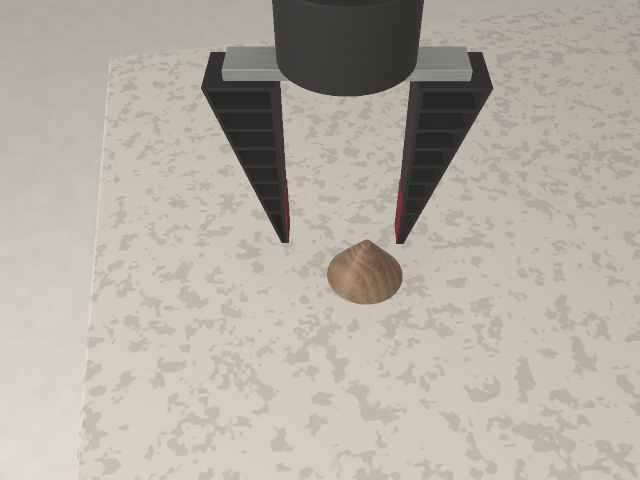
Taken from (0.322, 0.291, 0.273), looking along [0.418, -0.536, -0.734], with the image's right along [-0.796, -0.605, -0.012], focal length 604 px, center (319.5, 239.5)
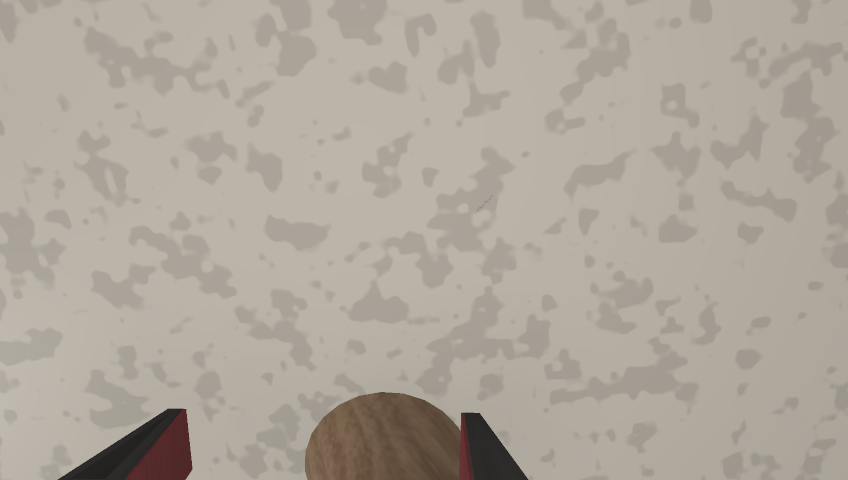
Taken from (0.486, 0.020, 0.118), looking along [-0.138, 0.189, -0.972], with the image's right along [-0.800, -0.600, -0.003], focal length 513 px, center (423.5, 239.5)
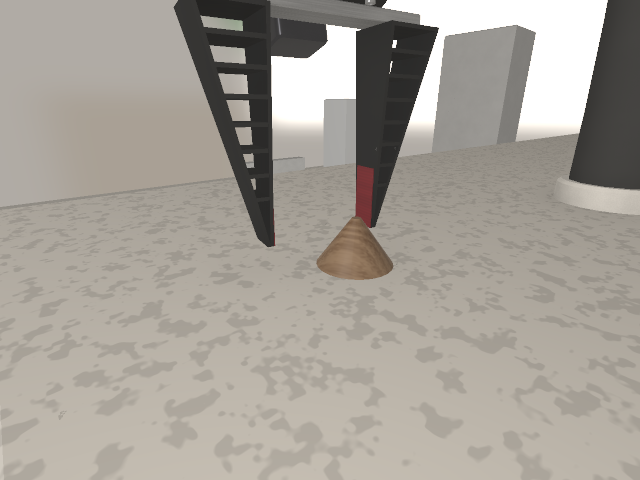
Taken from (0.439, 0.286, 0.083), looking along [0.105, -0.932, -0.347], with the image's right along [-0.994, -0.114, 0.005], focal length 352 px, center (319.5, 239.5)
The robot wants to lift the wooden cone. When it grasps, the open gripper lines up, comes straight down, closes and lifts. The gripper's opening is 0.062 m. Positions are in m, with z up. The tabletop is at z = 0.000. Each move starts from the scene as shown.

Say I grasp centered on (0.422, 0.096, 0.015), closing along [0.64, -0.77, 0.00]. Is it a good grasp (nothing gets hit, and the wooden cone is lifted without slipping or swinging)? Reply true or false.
false

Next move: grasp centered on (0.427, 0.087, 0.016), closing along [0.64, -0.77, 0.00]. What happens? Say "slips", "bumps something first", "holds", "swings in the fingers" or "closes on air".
slips
